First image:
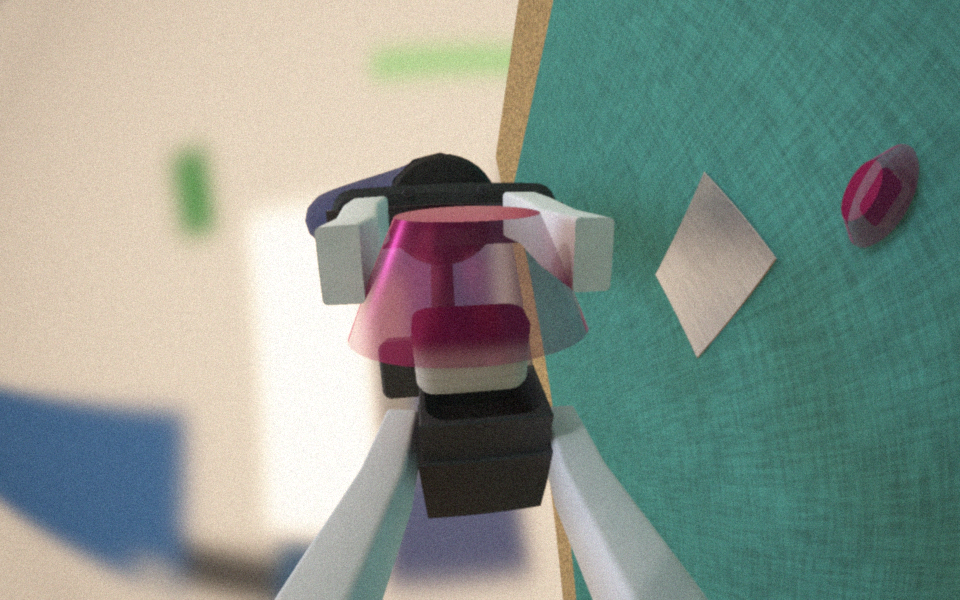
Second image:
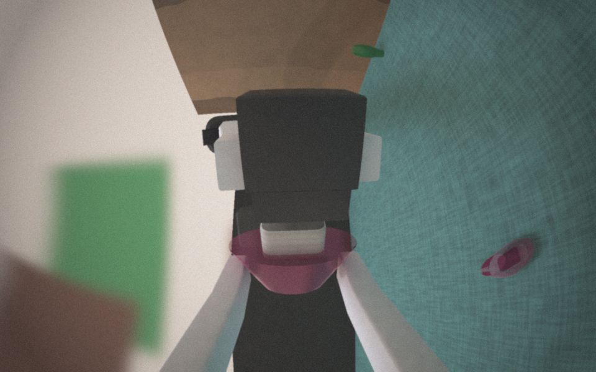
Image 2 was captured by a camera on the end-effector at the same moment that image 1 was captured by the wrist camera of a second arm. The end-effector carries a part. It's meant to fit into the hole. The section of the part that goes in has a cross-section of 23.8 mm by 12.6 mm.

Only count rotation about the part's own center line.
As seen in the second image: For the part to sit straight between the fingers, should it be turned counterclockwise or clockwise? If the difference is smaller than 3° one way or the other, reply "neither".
neither
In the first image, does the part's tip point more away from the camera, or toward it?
away
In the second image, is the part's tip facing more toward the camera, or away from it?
toward
